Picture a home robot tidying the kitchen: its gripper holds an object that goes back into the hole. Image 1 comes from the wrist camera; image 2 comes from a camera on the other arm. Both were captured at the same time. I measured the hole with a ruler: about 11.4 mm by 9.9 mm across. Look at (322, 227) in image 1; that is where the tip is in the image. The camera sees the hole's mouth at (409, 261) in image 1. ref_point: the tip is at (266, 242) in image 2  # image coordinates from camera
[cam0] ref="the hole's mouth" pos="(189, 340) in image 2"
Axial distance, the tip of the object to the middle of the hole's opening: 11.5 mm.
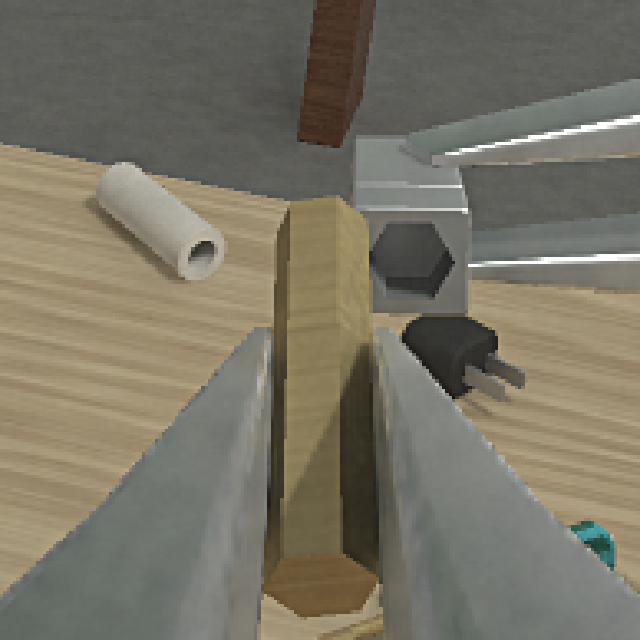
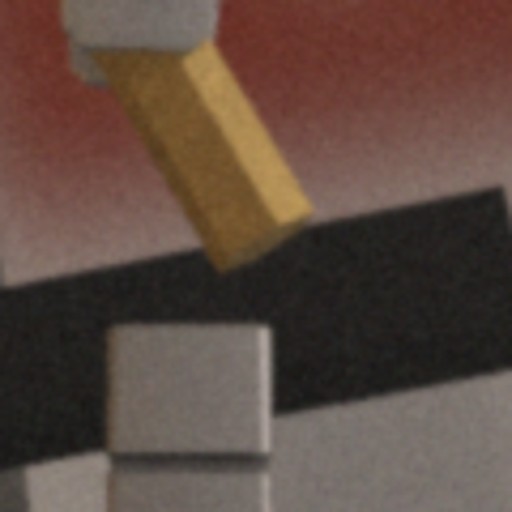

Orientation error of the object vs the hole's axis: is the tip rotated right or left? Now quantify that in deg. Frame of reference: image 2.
right, 30°
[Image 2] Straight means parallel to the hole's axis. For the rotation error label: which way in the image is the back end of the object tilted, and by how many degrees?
Left, 30°
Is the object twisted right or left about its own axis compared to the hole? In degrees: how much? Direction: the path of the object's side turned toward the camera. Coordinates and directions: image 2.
right, 11°
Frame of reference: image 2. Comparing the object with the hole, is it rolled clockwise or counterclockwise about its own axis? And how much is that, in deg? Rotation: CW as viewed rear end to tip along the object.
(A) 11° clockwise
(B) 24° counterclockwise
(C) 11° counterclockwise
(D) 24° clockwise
C
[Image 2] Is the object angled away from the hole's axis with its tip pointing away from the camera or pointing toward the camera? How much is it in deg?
away, 3°
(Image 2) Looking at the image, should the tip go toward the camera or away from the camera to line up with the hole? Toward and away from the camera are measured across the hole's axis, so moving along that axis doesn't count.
toward
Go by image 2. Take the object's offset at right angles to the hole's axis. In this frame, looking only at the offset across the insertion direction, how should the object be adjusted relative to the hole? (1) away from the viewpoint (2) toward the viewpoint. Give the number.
2
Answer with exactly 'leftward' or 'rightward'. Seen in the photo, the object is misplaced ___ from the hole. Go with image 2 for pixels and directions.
rightward
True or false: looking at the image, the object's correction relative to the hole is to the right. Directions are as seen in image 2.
False
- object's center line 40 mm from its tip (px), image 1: (321, 533)
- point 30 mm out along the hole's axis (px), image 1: (417, 346)
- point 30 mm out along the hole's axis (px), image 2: (189, 22)
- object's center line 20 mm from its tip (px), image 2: (163, 69)
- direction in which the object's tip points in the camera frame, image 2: [0.50, 0.82, -0.27]
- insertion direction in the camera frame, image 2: [0.00, 0.94, -0.34]
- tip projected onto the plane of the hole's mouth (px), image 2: (268, 362)
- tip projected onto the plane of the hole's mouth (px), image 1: (325, 202)
